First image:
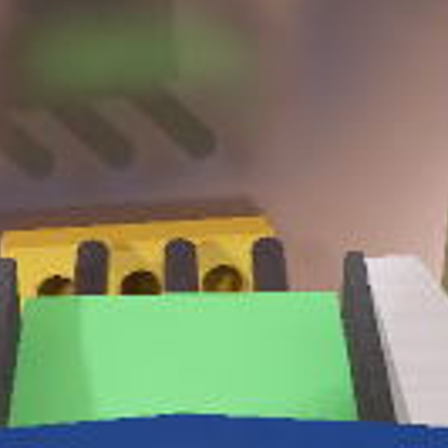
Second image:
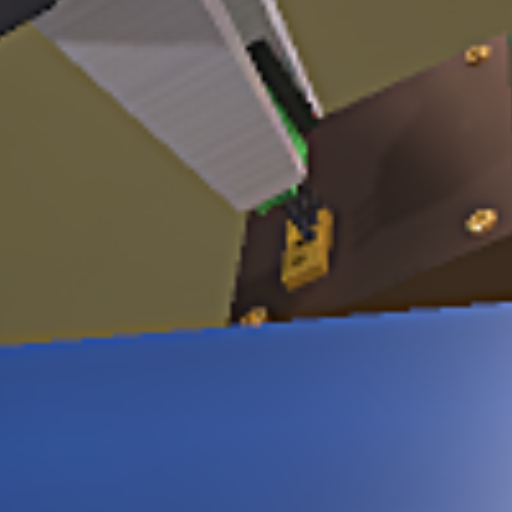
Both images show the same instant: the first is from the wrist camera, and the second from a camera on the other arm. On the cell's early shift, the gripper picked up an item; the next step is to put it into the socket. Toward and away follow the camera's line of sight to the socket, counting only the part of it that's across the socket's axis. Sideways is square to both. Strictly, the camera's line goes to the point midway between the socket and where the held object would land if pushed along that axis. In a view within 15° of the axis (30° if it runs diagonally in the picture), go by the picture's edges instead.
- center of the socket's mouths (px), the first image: (140, 290)
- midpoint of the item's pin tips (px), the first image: (180, 252)
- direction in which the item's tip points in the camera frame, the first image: [-0.01, -0.62, 0.79]
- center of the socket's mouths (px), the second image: (302, 240)
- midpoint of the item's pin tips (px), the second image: (315, 224)
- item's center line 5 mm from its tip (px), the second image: (297, 198)
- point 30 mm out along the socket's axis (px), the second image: (198, 85)
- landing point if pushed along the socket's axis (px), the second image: (324, 237)
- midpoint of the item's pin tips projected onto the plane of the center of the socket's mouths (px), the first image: (175, 229)
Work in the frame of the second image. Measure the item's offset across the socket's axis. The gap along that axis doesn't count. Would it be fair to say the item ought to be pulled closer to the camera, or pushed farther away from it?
pushed
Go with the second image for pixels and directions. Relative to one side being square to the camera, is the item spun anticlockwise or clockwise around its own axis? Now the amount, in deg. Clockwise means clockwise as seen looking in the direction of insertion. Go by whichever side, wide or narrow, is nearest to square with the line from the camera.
Unclear from this view: somewhere between 32° clockwise and 2° clockwise. I'd look again from closer, or from another side.
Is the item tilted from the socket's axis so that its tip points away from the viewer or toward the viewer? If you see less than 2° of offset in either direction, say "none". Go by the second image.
toward
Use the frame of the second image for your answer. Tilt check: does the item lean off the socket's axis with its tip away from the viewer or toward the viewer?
toward
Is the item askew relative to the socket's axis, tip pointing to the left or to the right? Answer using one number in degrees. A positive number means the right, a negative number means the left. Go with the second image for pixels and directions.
1
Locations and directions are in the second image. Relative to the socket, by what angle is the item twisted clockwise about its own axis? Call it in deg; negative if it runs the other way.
0
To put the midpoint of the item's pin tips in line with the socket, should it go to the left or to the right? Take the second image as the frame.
left
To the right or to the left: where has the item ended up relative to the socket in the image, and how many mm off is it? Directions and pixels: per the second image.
To the right, 3.1 mm
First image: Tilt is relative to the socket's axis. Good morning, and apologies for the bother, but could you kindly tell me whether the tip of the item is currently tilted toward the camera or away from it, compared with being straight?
Toward
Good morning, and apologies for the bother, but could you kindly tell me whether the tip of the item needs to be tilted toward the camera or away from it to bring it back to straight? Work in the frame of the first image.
Away
